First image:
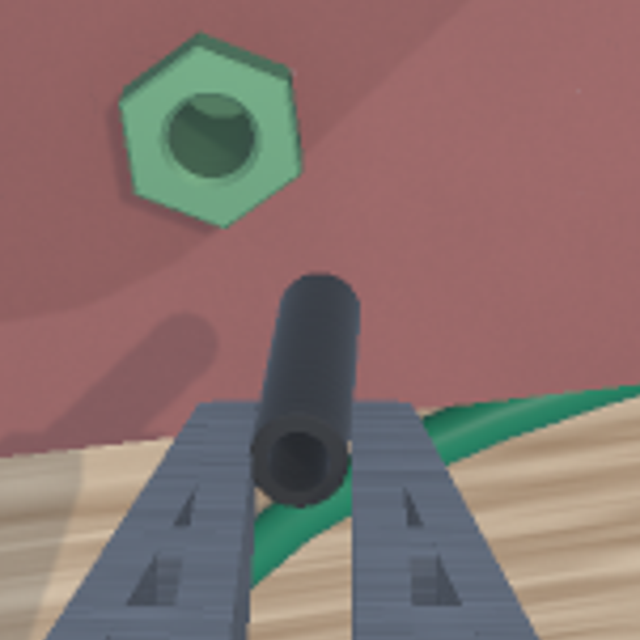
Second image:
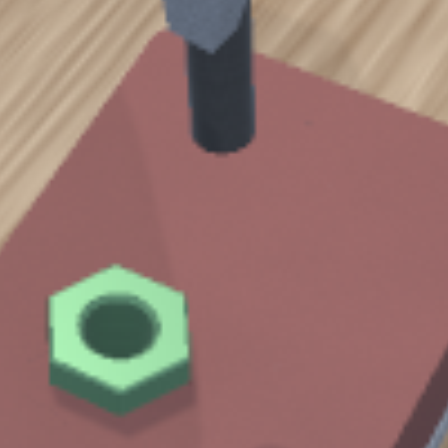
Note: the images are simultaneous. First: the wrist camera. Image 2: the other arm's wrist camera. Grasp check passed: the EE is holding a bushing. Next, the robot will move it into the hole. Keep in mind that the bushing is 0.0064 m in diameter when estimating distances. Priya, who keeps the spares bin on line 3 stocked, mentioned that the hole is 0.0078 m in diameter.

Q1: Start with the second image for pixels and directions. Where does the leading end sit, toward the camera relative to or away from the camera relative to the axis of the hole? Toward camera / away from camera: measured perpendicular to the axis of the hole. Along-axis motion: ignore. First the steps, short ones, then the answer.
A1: The second image: leading end at (223, 130), hole at (118, 326)
The first image: leading end at (319, 312), hole at (210, 140)
Let g be the gap along the axis, d the offset away from the second image's camera, and s the offset to the right in the second image
s ≈ 9.1 mm
In the second image it looks 20.4 mm out along the axis: 0.58 g + 0.81 d - 0.03 s = 20.4
In the first image it looks 11.6 mm out along the axis: 0.34 g - 0.62 d + 0.7 s = 11.6
Solving: g = 26.9 mm, d = 6.3 mm
=> away
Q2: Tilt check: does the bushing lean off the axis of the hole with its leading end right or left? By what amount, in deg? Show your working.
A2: Leading end at (223, 130)
10 mm back along its center line: (219, 60)
If it were straight, that would be at (230, 62)
The difference has a component of 11.2 px left
At about 10.44 px/mm, that's 11.2 / 10.44 = 1.1 mm
Its back end leans asin(1.1 / 10) = 6° that way, so its leading end points right
=> right, 6°
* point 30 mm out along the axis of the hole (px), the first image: (185, 274)
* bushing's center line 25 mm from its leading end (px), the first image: (302, 433)
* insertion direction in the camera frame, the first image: [0.00, -0.31, 0.95]
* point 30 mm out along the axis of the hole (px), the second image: (128, 150)
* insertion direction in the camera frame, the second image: [0.08, 0.60, 0.80]
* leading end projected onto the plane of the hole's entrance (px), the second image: (205, 286)
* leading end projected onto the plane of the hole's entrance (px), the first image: (323, 189)
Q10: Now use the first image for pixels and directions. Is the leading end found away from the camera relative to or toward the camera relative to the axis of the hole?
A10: away
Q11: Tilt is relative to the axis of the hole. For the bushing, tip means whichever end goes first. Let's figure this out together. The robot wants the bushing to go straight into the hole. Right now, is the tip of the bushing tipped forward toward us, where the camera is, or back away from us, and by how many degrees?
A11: Back away from us, 6 degrees.
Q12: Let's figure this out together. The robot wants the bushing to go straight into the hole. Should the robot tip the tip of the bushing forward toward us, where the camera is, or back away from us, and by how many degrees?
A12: Forward toward us, 6 degrees.
